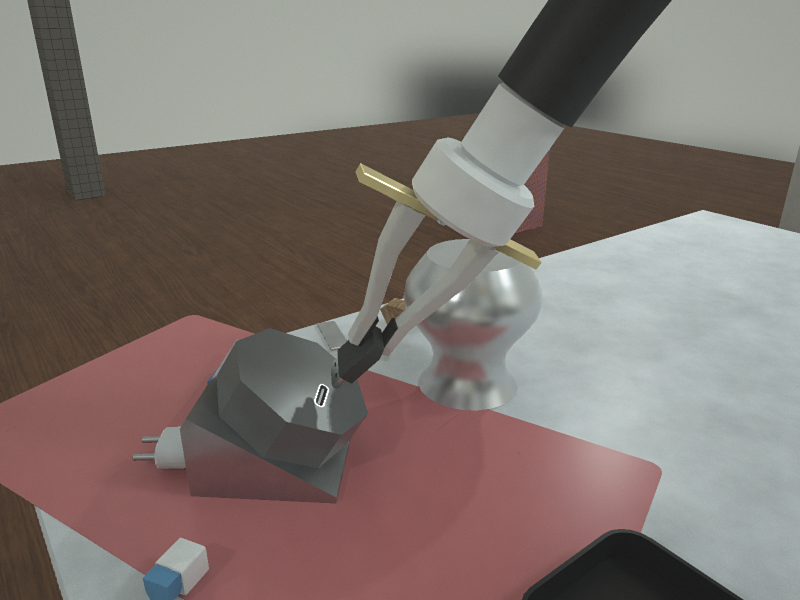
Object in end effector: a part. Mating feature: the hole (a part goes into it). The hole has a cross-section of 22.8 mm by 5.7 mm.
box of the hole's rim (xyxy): [315, 385, 327, 405]
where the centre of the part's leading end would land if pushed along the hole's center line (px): [322, 393]
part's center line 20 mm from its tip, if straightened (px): [349, 352]
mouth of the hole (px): [321, 395]

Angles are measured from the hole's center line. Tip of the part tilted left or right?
Left
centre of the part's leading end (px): [334, 375]

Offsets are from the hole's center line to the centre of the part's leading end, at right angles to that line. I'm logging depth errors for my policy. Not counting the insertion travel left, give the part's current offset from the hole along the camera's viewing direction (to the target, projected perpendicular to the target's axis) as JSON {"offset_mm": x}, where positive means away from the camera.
{"offset_mm": 2.2}
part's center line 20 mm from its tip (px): [354, 357]

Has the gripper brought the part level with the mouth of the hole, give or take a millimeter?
no

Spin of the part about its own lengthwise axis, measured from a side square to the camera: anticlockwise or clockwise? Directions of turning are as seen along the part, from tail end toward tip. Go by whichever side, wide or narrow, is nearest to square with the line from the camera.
anticlockwise

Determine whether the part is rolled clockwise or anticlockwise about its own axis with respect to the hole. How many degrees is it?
18.1° anticlockwise

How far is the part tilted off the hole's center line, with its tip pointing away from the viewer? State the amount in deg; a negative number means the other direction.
2.6
